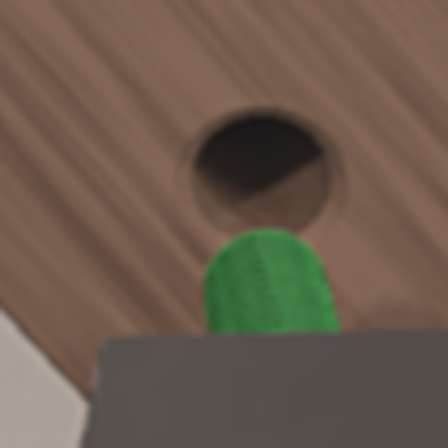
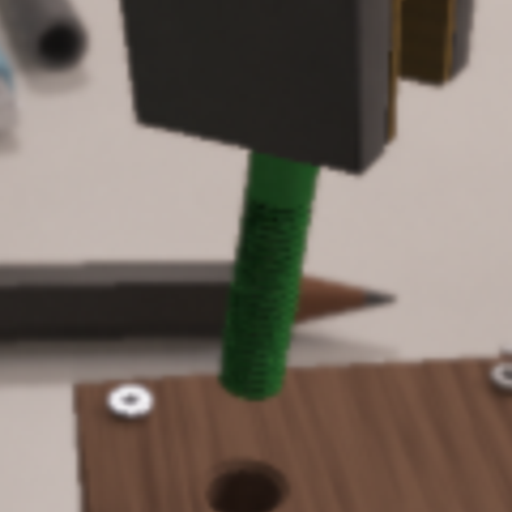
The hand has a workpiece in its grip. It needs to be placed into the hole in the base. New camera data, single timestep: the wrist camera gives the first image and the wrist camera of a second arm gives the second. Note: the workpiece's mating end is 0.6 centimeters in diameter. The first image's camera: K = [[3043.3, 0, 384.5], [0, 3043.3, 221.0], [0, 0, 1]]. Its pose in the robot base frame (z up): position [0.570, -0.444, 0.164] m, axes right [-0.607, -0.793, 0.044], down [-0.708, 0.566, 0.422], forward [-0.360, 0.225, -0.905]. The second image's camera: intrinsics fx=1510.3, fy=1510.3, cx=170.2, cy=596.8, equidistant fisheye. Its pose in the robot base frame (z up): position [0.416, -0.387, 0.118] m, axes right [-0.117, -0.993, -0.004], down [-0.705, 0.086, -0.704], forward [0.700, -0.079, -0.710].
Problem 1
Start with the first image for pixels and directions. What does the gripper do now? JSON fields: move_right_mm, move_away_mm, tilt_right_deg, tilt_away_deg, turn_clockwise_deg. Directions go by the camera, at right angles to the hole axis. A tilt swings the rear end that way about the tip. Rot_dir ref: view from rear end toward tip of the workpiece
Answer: {"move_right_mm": 0.0, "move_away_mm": 0.5, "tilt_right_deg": -5, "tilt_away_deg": 2, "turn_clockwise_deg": 0}
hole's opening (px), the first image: (261, 186)
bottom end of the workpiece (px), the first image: (264, 285)
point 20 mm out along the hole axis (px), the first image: (264, 374)
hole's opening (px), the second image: (243, 488)
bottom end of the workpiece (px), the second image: (250, 381)
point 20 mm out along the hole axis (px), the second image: (249, 311)
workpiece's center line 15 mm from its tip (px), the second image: (272, 239)
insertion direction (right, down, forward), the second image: [0.00, 0.70, 0.71]
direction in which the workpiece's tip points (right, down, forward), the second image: [-0.09, 0.69, 0.72]
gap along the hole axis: 12.2 mm
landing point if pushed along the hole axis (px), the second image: (246, 485)
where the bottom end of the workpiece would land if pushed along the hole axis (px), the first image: (262, 177)
